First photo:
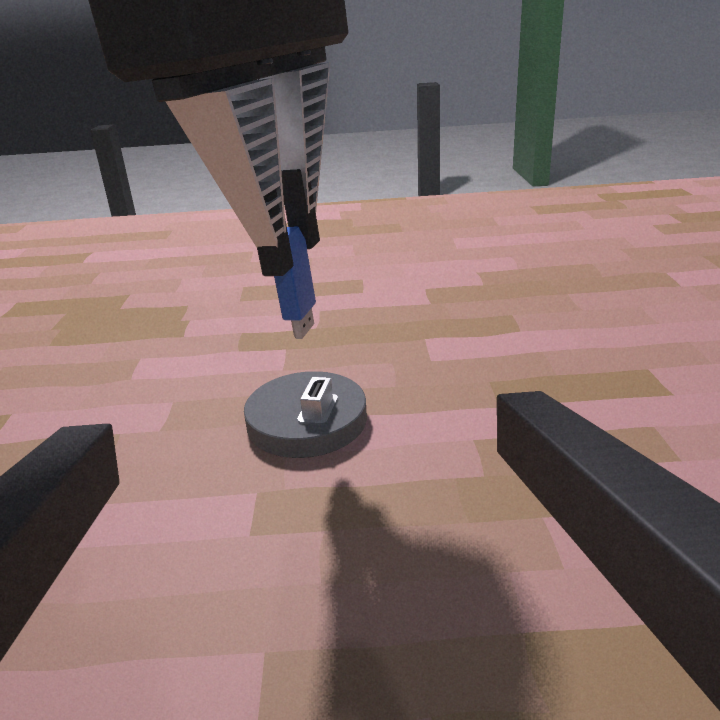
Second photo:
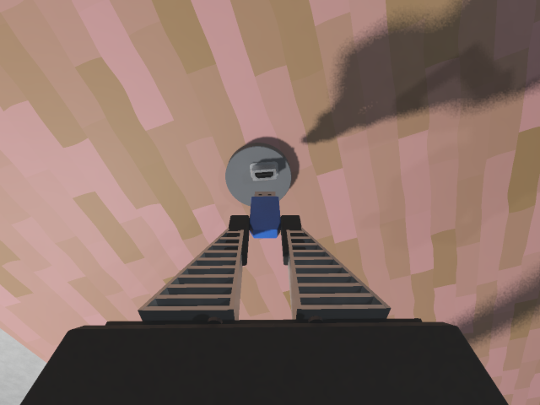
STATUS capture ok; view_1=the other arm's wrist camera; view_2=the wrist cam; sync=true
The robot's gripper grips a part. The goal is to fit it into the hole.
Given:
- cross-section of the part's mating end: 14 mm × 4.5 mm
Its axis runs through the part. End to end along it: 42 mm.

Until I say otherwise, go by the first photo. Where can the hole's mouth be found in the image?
(316, 388)
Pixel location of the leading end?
(303, 331)
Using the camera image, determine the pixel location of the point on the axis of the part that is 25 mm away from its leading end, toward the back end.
(293, 274)
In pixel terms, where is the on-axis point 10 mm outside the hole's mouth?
(313, 368)
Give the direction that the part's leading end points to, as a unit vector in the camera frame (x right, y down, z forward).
[0.13, 0.89, 0.44]
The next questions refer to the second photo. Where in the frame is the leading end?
(265, 194)
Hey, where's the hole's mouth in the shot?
(264, 175)
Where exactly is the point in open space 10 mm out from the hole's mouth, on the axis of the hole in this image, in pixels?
(264, 180)
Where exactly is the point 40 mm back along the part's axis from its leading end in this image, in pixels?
(265, 231)
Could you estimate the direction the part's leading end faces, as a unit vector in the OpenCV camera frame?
[-0.01, -0.56, 0.83]
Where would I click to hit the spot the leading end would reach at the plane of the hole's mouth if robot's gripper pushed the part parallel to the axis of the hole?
(264, 178)
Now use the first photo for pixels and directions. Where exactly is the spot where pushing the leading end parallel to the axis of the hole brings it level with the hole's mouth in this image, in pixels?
(309, 387)
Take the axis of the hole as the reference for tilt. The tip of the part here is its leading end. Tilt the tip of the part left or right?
Left
